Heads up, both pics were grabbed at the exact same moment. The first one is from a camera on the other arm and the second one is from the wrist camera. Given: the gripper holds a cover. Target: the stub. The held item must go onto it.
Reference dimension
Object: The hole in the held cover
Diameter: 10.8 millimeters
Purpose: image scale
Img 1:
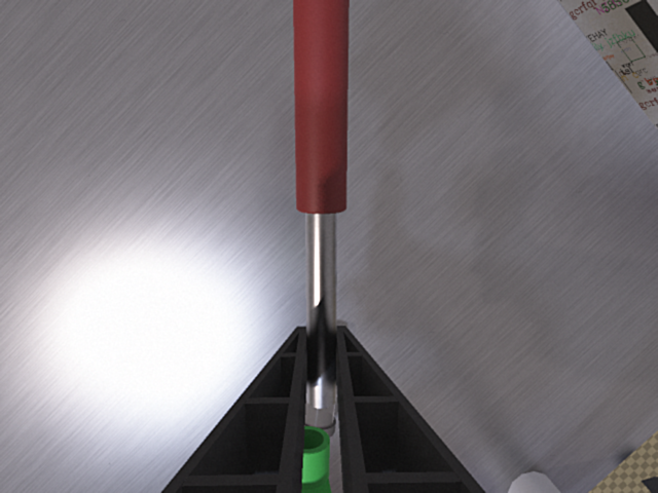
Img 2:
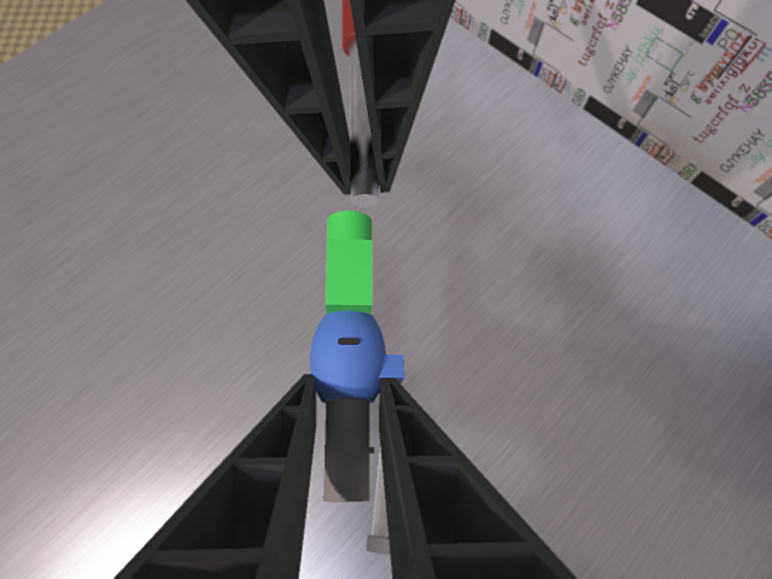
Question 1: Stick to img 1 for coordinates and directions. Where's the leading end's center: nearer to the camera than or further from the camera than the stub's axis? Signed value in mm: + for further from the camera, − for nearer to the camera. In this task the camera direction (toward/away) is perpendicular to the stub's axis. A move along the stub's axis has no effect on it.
-6.7

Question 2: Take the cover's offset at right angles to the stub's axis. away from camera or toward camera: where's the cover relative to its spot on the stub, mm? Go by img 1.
toward camera, 6.7 mm

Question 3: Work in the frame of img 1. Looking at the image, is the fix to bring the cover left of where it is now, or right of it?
The fix is to bring it right.

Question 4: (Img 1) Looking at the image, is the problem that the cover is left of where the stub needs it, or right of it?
It's left of it.
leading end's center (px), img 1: [307, 438]
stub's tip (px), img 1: [321, 399]
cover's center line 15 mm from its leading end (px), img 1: [307, 477]
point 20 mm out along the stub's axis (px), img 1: [321, 449]
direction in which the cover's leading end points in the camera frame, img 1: [0.02, -0.98, -0.21]
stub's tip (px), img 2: [365, 200]
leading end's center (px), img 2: [349, 220]
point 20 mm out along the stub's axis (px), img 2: [365, 253]
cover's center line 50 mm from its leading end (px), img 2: [348, 368]
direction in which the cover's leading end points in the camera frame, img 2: [-0.01, -0.94, 0.33]
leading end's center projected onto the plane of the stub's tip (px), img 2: [349, 192]
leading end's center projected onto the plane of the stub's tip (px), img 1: [307, 411]
